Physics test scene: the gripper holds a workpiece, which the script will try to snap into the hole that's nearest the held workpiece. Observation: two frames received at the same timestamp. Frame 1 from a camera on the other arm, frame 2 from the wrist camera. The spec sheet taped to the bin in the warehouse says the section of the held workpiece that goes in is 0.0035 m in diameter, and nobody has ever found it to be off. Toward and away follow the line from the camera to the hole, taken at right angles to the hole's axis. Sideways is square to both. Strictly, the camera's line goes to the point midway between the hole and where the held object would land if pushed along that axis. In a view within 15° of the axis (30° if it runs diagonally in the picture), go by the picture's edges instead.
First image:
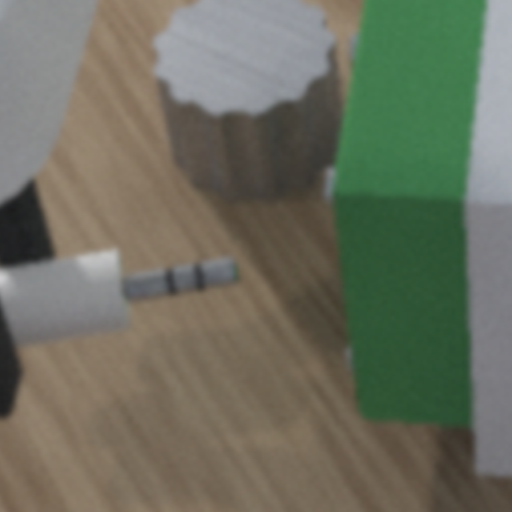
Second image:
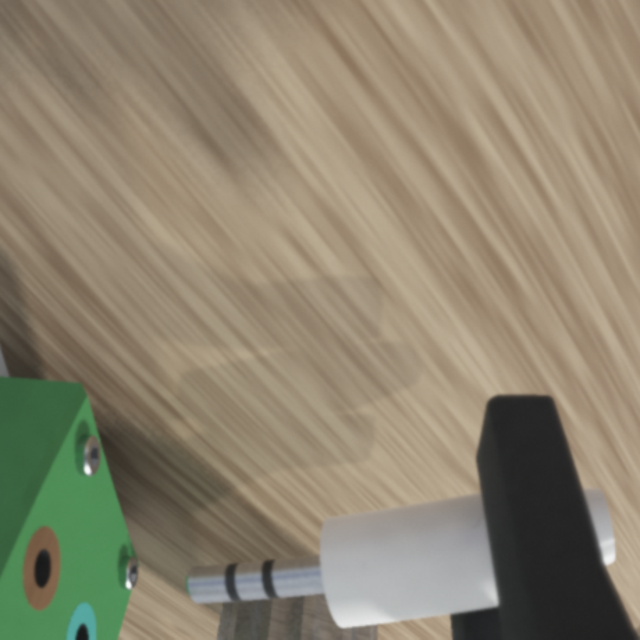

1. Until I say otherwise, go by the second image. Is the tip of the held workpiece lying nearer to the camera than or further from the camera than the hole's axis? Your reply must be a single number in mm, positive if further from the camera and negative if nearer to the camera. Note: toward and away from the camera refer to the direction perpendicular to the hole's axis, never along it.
2.0
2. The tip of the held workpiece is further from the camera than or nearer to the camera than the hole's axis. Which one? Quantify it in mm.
Further, 2.0 mm
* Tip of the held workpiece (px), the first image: x=237, y=270
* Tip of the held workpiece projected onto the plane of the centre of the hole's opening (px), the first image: x=354, y=276
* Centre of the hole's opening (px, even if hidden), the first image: x=352, y=279
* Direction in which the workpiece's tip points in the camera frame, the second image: [-0.97, 0.21, 0.16]
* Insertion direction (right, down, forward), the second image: [-1.00, -0.03, 0.00]
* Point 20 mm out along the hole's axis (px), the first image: x=188, y=271
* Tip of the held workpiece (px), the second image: x=191, y=585
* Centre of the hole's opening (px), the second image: x=42, y=568
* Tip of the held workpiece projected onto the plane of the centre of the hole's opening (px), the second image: x=51, y=566
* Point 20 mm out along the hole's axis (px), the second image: x=248, y=593
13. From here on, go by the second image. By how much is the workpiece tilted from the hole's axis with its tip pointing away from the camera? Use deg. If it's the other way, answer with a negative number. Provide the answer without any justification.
14
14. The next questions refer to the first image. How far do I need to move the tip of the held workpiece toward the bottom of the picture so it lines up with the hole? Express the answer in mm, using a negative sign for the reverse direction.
0.4
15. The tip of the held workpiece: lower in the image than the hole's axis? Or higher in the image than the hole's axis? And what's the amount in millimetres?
Higher, 0.4 mm
